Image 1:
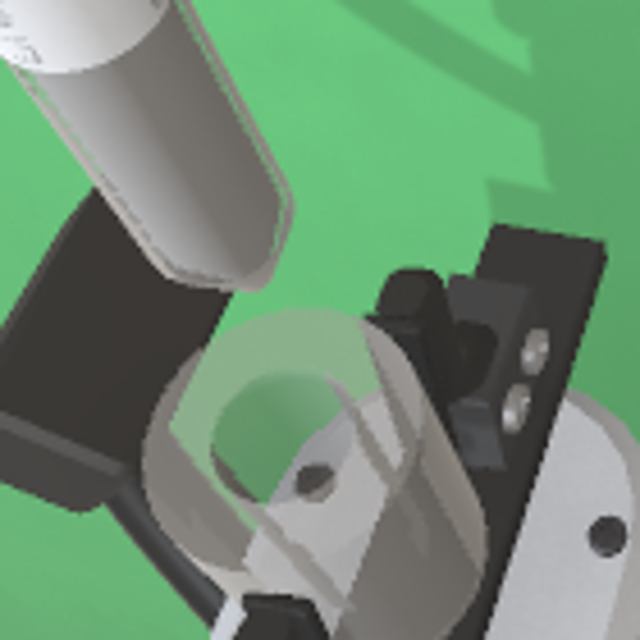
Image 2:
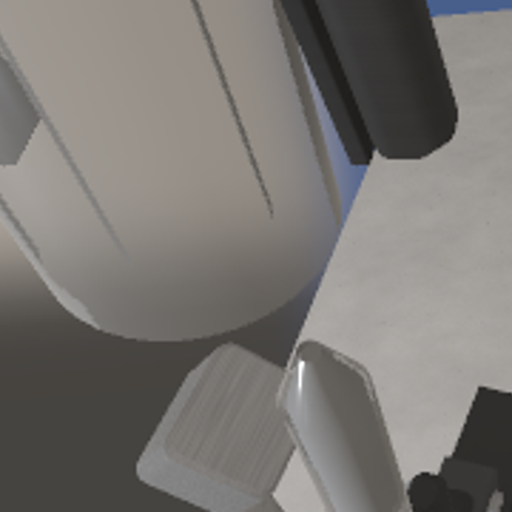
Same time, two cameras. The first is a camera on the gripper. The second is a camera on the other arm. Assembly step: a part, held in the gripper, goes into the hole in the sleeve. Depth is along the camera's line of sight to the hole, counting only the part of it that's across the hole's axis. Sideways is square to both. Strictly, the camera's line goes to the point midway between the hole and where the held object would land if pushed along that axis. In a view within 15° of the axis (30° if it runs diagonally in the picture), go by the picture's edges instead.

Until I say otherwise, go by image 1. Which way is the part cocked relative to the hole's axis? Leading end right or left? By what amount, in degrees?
0 degrees
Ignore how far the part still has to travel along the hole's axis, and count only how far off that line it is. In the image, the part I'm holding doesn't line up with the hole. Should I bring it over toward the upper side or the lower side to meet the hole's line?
lower
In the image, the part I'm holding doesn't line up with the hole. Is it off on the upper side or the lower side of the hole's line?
upper
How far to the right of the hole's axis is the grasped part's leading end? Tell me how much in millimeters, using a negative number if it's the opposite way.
+3.6
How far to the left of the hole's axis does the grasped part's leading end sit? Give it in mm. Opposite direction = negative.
-3.6
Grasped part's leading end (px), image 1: (255, 276)
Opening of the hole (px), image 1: (284, 433)
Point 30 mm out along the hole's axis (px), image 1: (185, 297)
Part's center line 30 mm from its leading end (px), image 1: (133, 82)
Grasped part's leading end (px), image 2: (308, 350)
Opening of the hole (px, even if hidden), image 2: (196, 223)
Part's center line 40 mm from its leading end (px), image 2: (364, 494)
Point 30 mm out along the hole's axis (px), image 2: (272, 386)
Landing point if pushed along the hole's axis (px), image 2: (251, 201)
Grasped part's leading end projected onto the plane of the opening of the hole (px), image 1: (331, 397)
